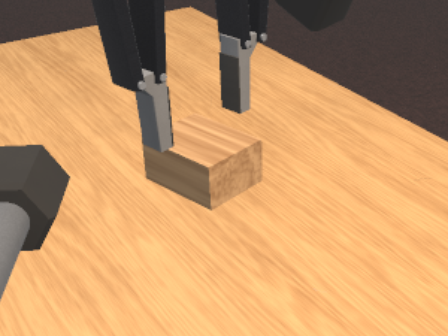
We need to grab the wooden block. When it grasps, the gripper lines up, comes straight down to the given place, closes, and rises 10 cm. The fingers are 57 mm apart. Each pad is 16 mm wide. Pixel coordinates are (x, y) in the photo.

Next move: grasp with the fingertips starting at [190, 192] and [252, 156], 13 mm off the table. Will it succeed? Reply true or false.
true
